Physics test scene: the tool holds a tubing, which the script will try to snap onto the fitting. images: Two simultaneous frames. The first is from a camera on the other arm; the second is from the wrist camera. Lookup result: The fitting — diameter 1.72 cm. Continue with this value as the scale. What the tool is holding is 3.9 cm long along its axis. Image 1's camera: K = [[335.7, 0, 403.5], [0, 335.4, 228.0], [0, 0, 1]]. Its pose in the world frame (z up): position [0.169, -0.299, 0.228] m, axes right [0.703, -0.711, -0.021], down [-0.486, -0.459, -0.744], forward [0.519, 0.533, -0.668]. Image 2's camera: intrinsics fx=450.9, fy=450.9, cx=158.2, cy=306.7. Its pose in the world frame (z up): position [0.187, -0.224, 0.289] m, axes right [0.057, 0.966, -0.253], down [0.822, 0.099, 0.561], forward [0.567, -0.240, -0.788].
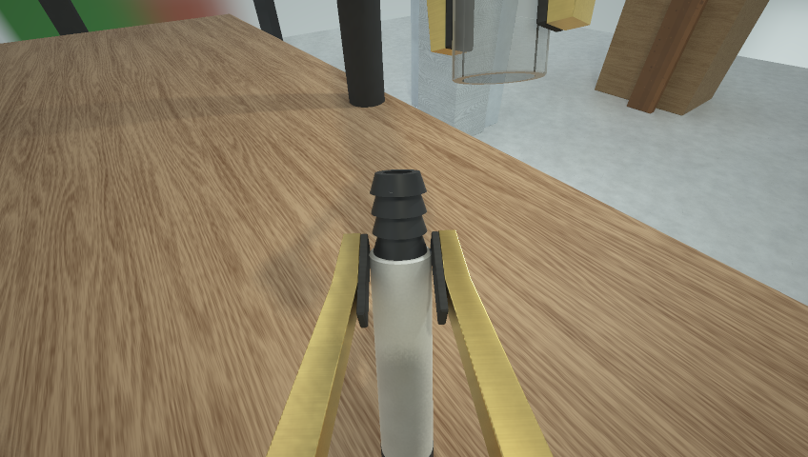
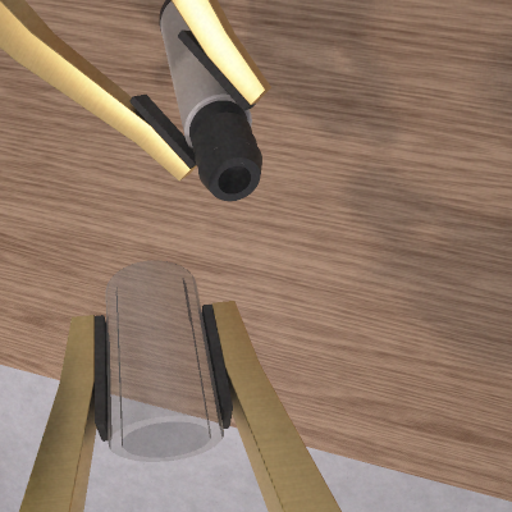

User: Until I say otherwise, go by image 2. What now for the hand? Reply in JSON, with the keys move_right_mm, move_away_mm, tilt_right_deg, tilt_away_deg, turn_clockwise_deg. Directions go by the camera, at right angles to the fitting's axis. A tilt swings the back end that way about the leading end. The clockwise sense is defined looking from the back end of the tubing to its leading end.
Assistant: {"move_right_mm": 26.0, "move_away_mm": -9.3, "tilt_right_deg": 0, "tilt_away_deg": 0, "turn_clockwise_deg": 0}
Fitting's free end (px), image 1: [397, 171]
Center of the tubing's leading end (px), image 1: [497, 78]
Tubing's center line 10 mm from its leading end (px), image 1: [499, 34]
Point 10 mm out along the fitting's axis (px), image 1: [396, 137]
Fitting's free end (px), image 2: [234, 180]
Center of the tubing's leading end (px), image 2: [151, 291]
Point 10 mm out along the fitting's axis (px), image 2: [242, 205]
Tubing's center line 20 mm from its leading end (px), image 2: [158, 360]
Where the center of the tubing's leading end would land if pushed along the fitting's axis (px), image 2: [145, 227]
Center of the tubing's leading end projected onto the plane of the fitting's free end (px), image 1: [493, 173]
